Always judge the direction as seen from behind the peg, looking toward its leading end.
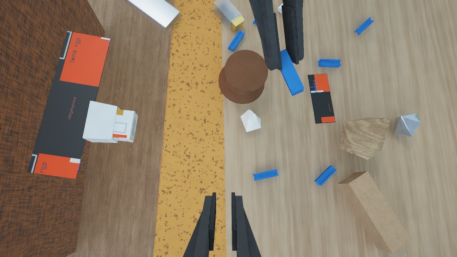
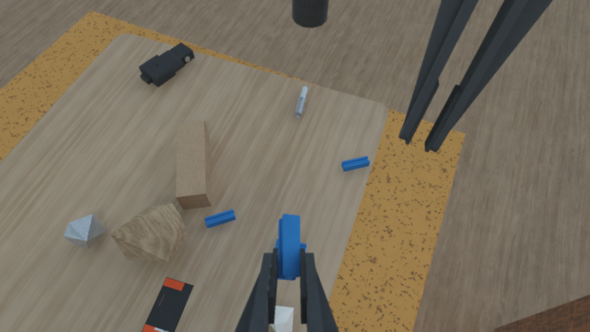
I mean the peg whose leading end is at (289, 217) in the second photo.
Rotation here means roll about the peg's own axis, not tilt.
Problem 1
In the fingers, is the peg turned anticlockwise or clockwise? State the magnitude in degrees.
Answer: clockwise, 19°

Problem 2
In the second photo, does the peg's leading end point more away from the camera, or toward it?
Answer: away
